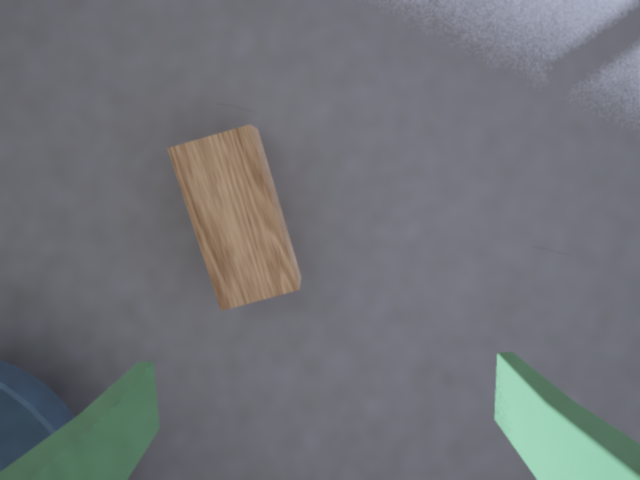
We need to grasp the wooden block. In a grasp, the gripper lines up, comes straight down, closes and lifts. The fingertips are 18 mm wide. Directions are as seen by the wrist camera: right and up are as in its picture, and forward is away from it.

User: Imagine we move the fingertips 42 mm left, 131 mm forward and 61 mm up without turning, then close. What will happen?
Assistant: It's held firmly, and lifts cleanly.
